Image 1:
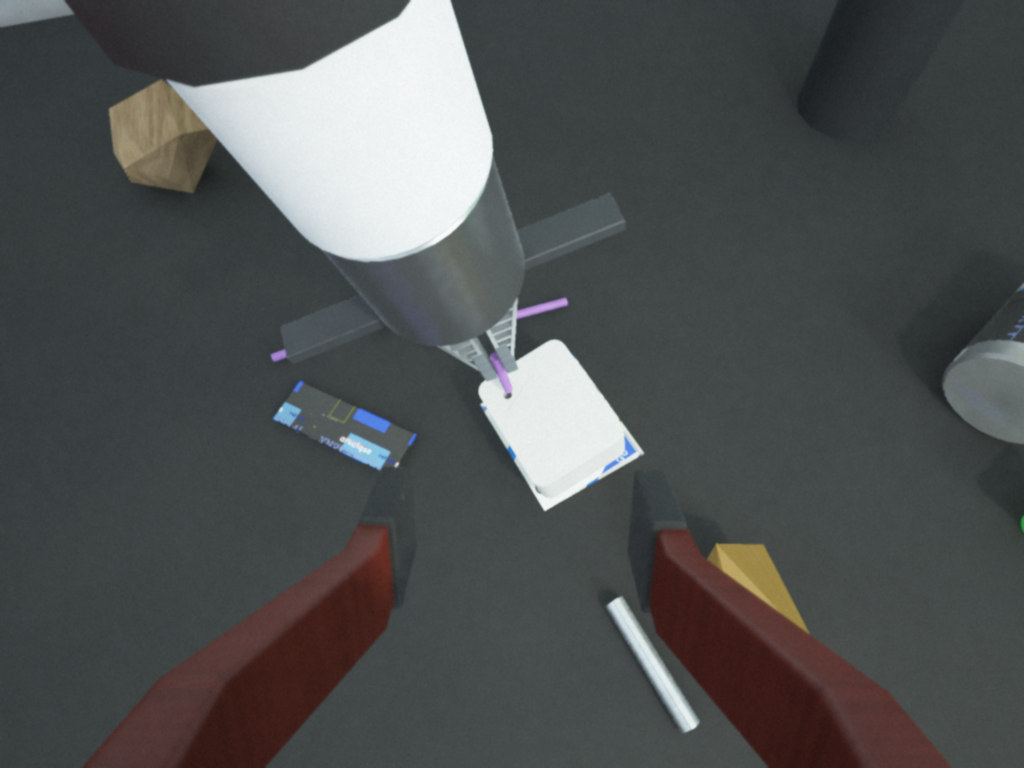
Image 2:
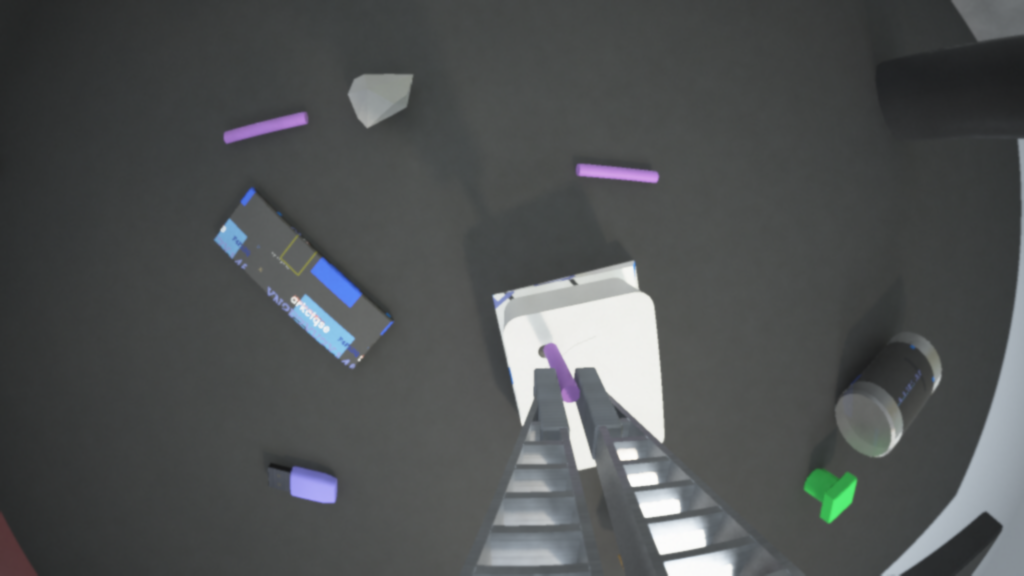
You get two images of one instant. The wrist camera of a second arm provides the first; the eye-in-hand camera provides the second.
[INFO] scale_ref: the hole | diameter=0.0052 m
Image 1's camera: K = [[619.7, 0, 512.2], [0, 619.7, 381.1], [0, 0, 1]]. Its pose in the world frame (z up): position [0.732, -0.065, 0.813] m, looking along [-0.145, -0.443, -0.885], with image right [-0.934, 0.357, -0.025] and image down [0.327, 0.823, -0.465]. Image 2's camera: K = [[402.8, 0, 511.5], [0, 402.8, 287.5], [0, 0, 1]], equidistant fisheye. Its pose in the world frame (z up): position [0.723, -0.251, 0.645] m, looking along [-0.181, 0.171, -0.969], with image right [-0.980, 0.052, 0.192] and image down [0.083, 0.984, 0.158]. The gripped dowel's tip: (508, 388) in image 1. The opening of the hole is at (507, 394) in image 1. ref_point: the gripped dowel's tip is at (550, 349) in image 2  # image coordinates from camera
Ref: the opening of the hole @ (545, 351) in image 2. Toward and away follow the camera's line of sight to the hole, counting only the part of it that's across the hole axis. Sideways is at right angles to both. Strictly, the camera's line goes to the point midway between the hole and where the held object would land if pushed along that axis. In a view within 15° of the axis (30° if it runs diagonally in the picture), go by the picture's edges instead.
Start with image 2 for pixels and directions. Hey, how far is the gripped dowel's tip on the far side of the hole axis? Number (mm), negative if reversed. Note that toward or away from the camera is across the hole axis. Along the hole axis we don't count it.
-1.2
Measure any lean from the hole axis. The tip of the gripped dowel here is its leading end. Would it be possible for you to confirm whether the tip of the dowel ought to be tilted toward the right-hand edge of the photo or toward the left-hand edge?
It ought to be tilted toward the right-hand edge.
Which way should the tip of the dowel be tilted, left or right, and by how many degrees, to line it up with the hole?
Right, 2 degrees
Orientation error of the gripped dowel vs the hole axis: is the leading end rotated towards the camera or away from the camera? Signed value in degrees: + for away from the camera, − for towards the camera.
+2
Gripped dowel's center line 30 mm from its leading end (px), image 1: (497, 363)
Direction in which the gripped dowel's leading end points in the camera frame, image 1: [0.17, 0.42, 0.89]
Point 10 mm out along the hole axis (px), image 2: (548, 362)
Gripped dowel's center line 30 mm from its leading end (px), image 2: (565, 383)
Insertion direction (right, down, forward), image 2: [-0.01, -0.20, 0.98]
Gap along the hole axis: 2.8 mm
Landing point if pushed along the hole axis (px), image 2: (550, 346)
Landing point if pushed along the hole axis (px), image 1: (509, 390)
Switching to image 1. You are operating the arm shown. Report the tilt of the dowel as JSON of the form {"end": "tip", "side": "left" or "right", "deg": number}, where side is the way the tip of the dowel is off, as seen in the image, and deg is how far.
{"end": "tip", "side": "left", "deg": 2}
